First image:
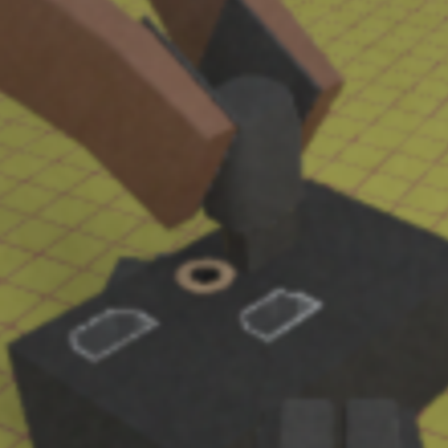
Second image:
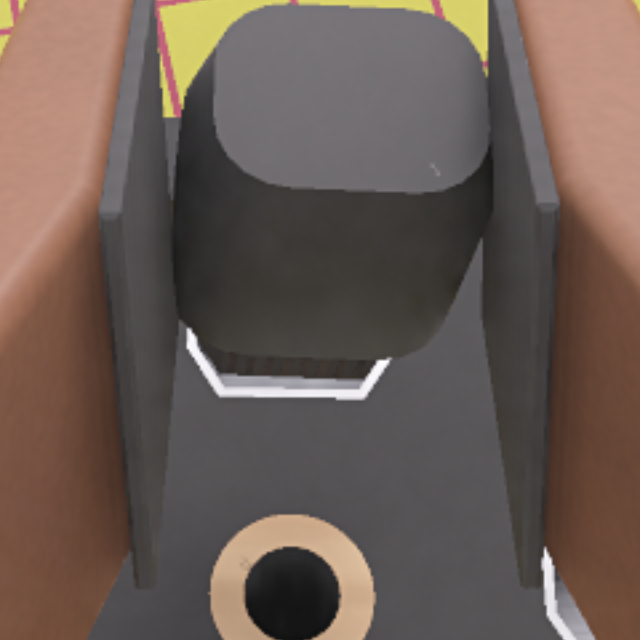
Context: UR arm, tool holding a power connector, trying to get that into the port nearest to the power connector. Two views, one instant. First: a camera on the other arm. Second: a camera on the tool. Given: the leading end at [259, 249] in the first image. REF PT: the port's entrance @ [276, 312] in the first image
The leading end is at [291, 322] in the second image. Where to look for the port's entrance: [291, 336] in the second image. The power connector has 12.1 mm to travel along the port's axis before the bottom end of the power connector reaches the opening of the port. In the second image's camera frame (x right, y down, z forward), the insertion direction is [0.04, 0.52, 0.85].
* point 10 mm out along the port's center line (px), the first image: [275, 268]
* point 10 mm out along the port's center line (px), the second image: [293, 278]
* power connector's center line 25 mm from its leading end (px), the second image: [339, 139]
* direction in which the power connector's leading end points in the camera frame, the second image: [-0.05, 0.52, 0.85]
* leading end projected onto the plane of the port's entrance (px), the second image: [288, 390]
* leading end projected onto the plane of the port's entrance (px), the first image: [260, 303]
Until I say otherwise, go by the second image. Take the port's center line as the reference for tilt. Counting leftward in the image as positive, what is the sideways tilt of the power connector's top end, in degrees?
-5.3°
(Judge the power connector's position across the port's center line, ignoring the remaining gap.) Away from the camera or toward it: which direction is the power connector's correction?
Away from the camera.
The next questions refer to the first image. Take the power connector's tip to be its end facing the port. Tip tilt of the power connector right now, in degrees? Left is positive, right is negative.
-3.5°
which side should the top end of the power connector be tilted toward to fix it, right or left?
right
